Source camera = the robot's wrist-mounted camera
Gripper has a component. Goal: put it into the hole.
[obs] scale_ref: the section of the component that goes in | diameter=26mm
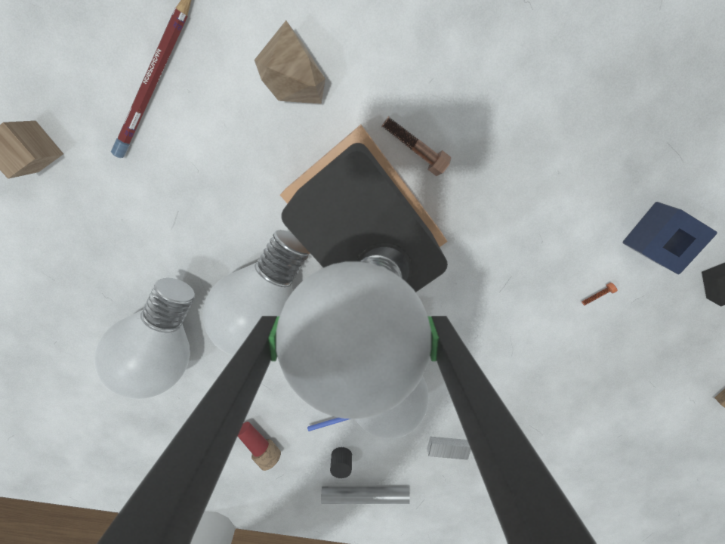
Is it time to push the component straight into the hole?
No. Tilt the component's rear end 11° right and 2° to the far side, pivoting on its leading end. Move the component 3.0 mm right and 0.9 mm to the near side. Then push it straight in.
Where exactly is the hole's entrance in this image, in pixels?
(383, 271)
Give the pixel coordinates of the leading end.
(378, 277)
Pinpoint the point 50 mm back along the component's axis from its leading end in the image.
(358, 325)
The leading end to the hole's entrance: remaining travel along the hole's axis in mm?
5.0 mm
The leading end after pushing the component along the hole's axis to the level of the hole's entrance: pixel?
(377, 273)
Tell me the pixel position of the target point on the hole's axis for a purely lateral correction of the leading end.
(383, 275)
